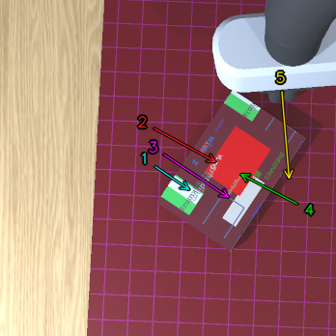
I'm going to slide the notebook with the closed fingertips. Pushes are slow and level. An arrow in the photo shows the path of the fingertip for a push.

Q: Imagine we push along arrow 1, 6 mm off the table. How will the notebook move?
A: It slides, and turns counterclockwise by about 20° (seen from above).
